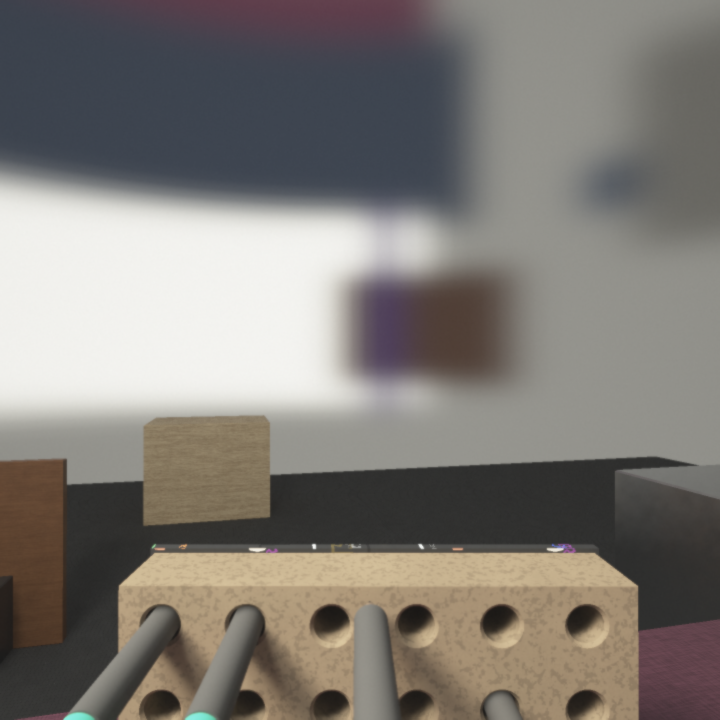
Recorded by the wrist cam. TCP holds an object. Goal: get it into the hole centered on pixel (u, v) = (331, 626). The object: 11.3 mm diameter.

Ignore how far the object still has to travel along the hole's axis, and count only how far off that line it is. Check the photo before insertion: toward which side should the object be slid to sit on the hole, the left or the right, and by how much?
The left, 13.7 mm
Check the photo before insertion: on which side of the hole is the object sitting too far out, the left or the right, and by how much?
The right, 13.7 mm
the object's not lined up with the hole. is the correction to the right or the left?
to the left
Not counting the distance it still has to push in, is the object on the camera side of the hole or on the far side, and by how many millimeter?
On the camera side, 9.3 mm.
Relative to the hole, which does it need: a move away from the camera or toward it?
away
